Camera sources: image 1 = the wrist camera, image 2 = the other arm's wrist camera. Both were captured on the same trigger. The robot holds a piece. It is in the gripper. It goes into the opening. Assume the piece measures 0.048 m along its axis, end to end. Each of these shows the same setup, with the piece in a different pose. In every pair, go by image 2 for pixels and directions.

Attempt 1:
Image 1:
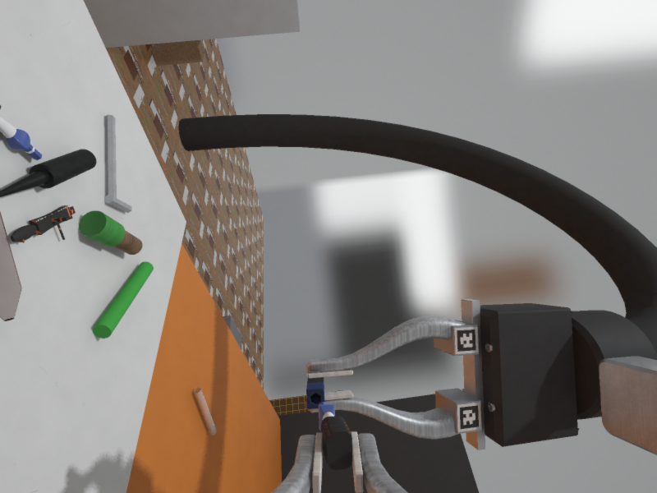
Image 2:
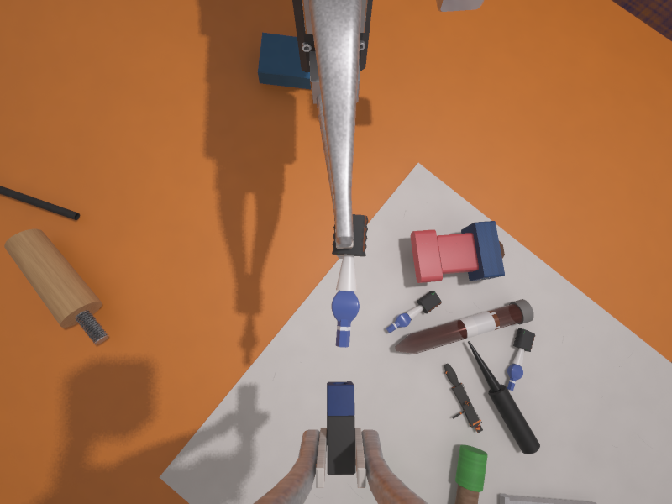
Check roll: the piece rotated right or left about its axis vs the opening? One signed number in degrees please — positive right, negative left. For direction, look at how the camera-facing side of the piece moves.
-1.9

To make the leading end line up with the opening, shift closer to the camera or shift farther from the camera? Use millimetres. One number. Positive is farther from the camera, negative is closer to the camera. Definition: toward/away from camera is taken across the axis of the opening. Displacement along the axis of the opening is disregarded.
+3.5

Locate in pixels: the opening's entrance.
(340, 383)

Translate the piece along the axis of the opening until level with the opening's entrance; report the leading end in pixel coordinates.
(342, 384)

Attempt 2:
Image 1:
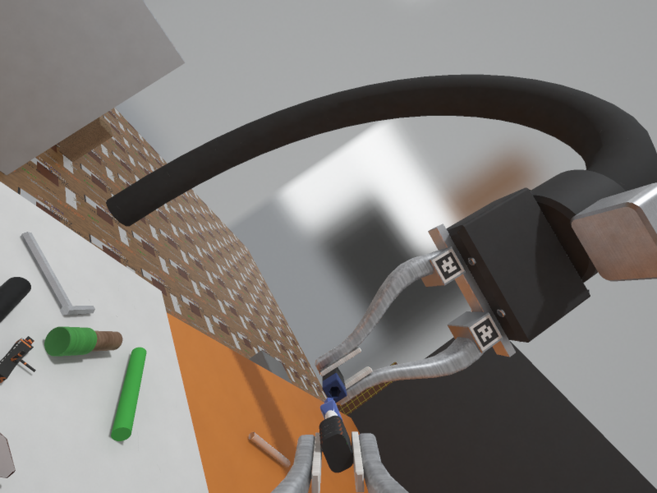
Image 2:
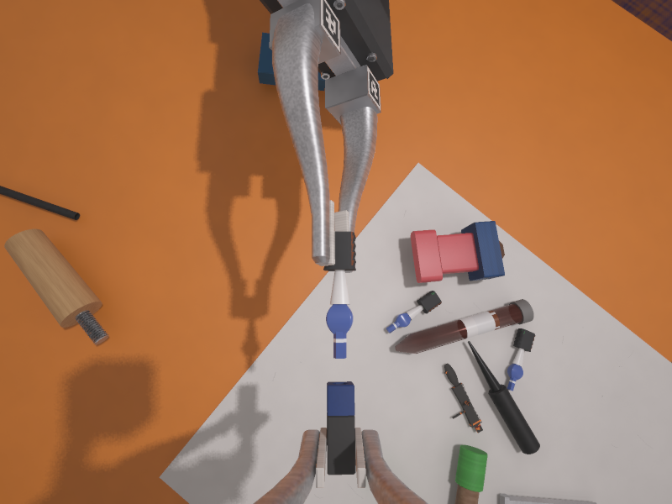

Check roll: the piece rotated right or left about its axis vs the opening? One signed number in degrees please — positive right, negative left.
-8.2

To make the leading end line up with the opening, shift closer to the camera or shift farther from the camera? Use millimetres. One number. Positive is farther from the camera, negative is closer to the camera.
-3.2

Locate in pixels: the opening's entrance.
(340, 383)

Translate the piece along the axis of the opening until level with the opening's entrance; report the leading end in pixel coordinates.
(340, 382)

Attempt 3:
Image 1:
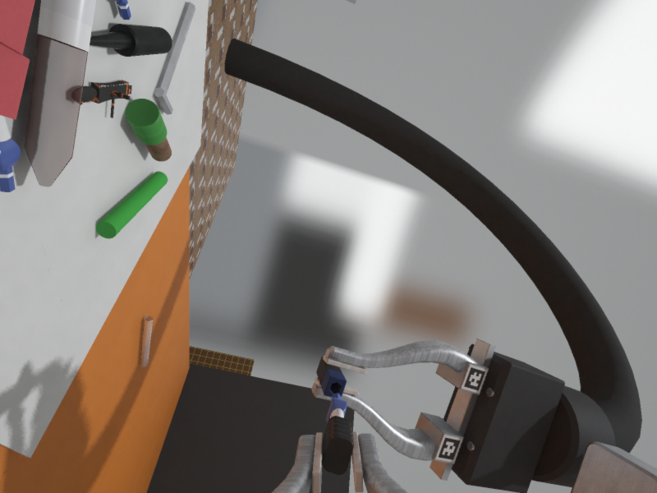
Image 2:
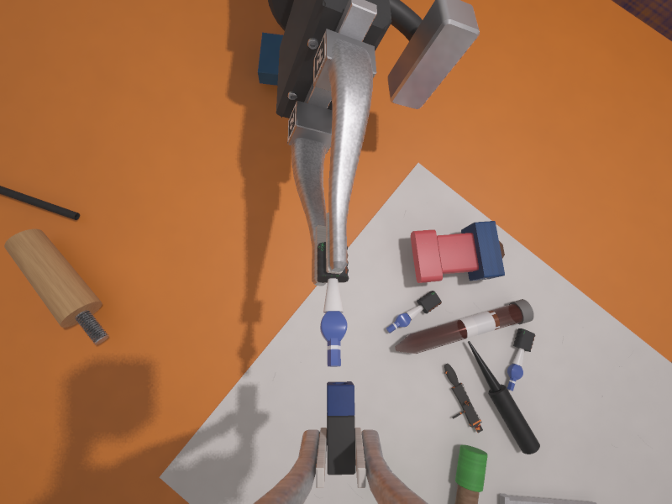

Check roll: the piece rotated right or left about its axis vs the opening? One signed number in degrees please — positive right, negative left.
+2.0

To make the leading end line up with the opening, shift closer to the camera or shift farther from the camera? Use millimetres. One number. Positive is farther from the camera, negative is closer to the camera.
+0.1

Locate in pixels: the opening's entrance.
(340, 383)

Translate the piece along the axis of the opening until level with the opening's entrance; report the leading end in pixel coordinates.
(334, 383)

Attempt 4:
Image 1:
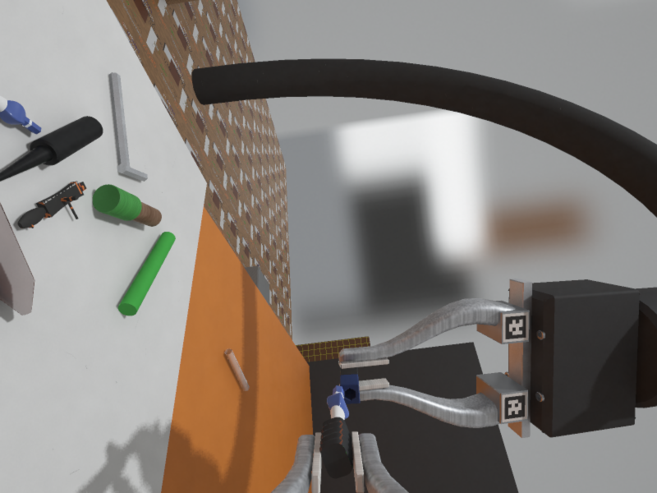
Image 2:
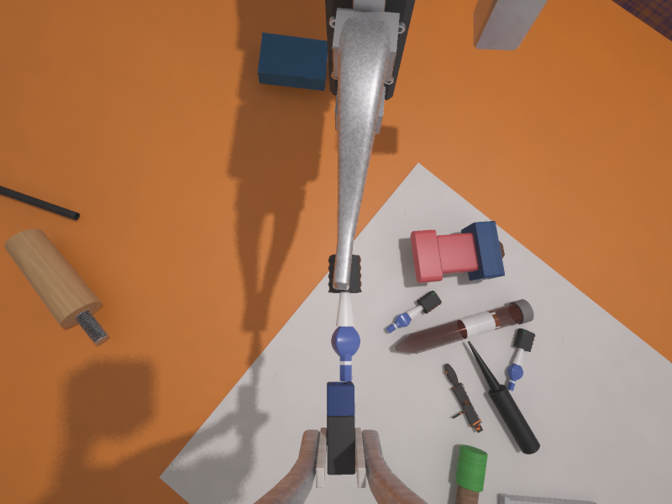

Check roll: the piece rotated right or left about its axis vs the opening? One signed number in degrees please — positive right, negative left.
+17.1

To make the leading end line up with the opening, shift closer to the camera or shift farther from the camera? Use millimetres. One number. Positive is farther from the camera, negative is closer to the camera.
-5.4

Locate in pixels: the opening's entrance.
(340, 383)

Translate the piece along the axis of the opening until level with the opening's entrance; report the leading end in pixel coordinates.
(346, 381)

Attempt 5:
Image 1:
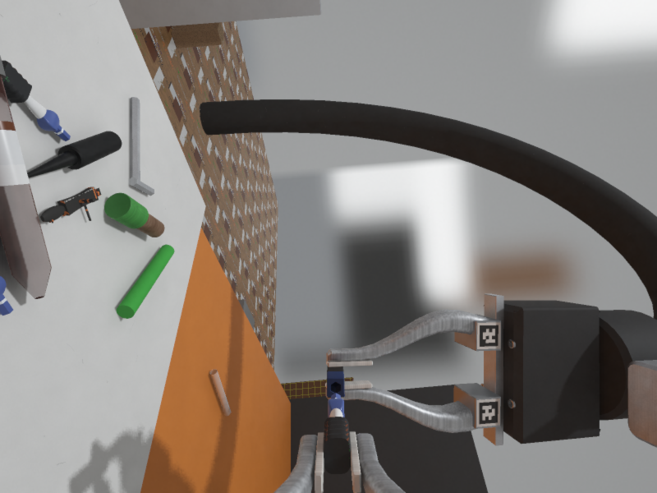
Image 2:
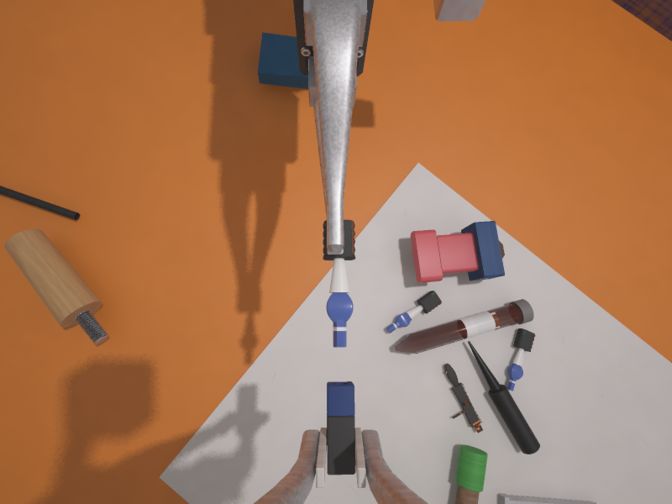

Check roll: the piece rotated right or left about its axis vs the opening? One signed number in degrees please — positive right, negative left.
0.0

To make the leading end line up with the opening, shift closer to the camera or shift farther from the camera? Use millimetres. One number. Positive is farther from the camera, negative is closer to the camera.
0.0

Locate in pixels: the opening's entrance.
(340, 383)

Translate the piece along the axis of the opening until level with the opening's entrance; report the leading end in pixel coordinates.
(340, 383)
